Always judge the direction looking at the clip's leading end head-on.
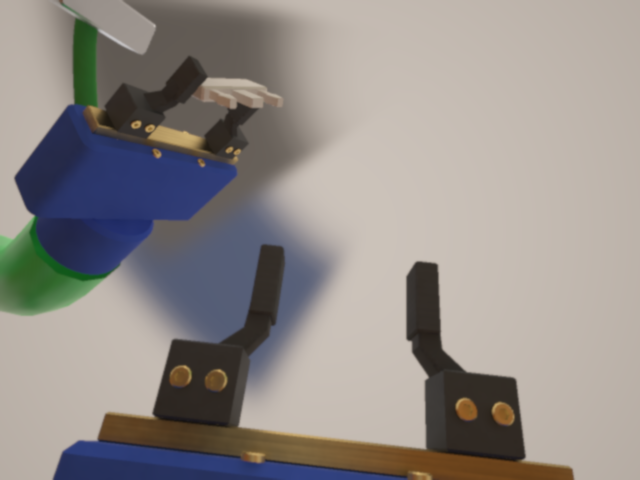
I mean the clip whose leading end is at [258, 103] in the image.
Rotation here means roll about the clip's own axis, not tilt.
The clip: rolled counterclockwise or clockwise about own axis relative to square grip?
Counterclockwise
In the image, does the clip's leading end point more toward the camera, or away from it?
Toward
